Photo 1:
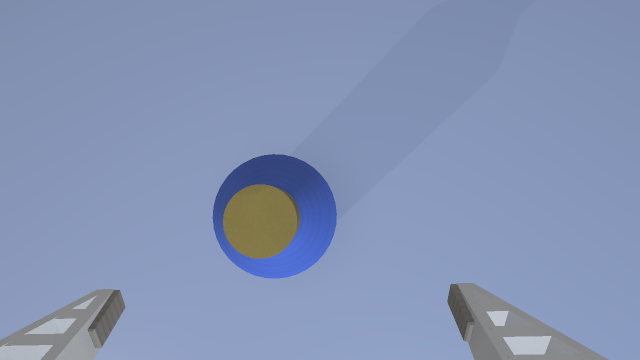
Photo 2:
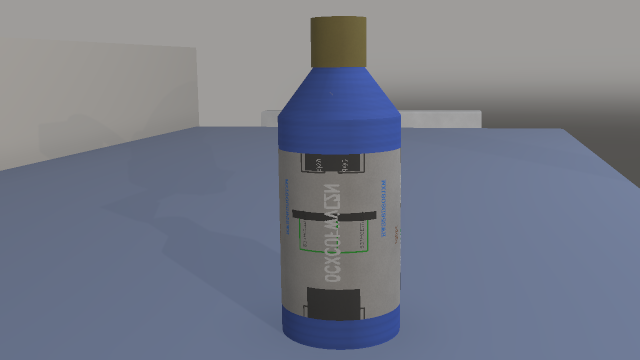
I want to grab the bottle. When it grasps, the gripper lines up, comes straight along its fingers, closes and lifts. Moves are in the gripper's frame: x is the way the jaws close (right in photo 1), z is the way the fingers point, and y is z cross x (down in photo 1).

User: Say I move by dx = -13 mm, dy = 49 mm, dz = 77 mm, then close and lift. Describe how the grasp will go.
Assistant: It slips out as the fingers close.

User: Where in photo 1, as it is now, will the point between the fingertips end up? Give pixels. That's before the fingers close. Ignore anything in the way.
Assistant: (276, 260)
